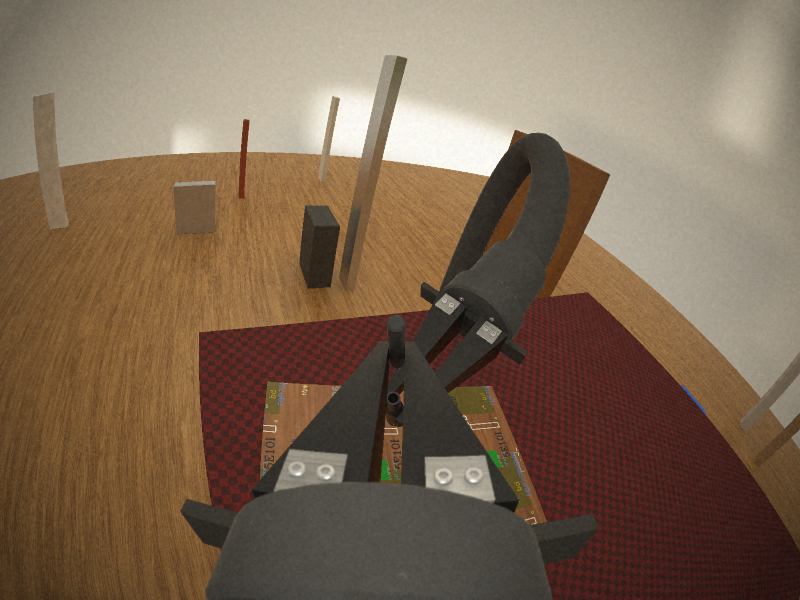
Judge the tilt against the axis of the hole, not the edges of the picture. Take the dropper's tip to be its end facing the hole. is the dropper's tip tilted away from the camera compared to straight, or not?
yes
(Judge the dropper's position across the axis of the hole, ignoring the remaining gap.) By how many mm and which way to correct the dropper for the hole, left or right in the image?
4.3 mm left
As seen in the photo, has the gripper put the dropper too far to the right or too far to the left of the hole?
It has put it too far to the right.
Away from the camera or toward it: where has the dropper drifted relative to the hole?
Away from it
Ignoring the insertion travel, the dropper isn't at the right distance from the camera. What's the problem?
It's too far from the camera.
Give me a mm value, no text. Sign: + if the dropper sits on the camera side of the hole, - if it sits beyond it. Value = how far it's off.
-1.6
